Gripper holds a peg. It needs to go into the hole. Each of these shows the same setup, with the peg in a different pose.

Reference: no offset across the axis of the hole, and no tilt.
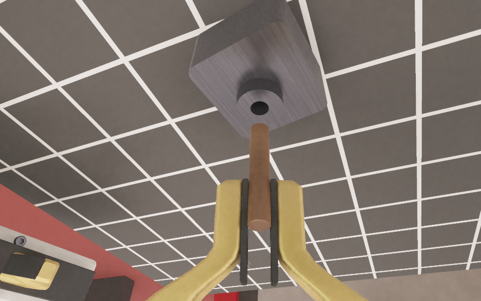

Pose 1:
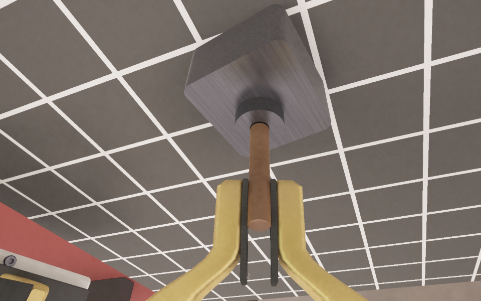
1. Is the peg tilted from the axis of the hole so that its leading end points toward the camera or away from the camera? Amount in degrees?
0.0 degrees
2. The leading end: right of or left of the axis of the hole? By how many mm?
0.0 mm
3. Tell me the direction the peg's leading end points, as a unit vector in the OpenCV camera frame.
[0.04, -0.75, 0.66]

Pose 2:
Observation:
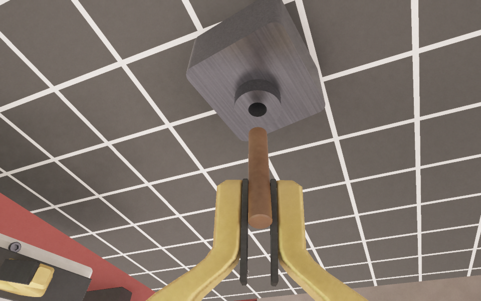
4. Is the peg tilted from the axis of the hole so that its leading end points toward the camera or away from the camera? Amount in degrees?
Away, 4.4 degrees
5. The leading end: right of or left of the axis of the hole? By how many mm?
Right, 0.1 mm
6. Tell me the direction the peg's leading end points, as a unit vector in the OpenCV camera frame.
[0.02, -0.68, 0.73]

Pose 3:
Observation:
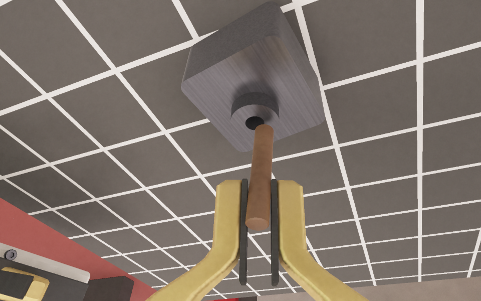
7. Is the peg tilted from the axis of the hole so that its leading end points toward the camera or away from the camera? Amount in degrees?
Away, 2.0 degrees
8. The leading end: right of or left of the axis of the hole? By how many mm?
Right, 3.0 mm
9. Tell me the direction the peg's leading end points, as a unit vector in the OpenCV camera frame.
[0.10, -0.73, 0.68]

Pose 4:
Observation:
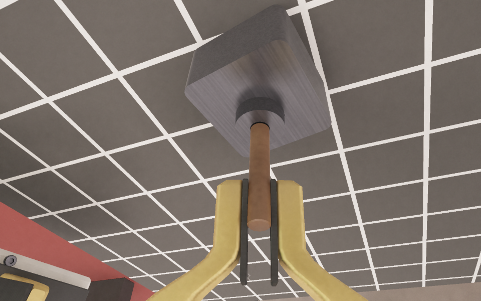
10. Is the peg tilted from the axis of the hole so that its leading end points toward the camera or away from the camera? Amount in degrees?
Away, 0.1 degrees
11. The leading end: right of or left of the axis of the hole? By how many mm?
0.0 mm
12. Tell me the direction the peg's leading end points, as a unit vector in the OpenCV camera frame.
[0.05, -0.75, 0.66]

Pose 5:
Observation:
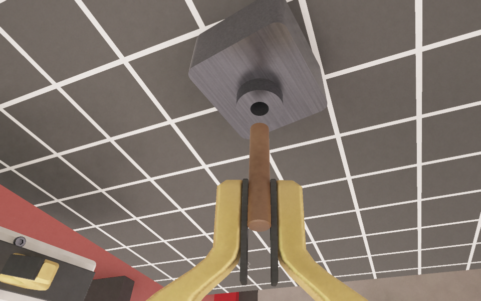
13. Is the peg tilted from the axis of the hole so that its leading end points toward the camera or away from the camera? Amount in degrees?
Toward, 0.4 degrees
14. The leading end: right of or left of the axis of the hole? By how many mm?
0.0 mm
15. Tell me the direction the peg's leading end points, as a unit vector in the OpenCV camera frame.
[0.04, -0.76, 0.65]
